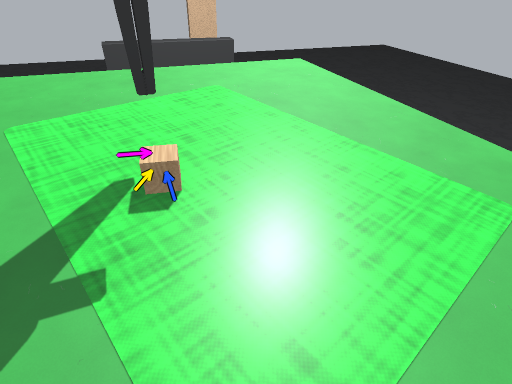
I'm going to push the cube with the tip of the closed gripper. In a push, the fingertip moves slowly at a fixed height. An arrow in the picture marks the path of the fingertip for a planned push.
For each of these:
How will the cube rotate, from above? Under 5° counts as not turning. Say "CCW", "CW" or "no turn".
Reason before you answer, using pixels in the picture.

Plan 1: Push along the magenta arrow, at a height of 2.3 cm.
Center of mass: (161, 168)
Path: (118, 155) to (149, 152)
Looking along the push, its line passes 1.2 cm left of the center of mass.
Pushing on the left turns it clockwise.
Answer: CW
